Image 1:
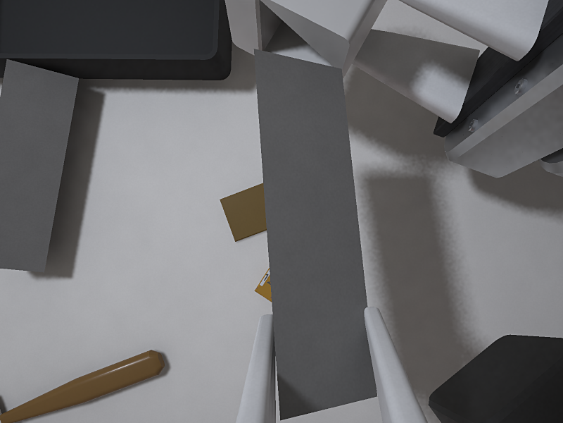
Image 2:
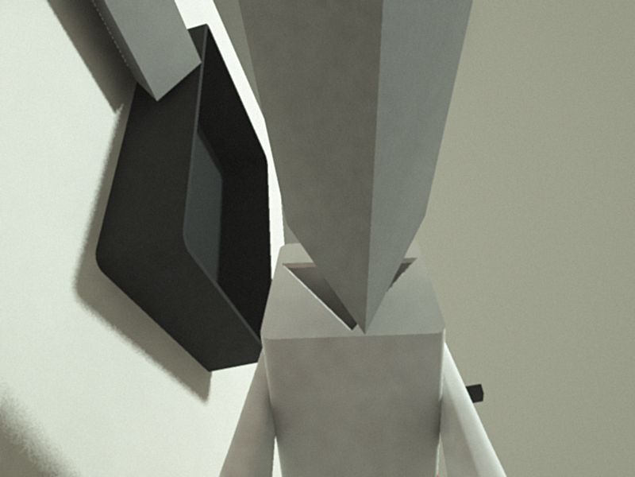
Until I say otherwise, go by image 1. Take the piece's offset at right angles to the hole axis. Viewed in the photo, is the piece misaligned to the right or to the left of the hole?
Right
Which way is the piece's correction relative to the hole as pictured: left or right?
Left
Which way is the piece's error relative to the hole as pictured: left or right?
Right
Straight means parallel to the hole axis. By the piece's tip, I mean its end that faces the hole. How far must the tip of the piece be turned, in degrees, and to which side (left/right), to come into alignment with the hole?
32 degrees, right
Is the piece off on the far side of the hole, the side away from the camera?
No
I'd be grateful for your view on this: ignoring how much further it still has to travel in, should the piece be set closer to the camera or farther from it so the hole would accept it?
farther
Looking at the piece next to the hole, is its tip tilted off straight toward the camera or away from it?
Its tip is tilted off away from the camera.
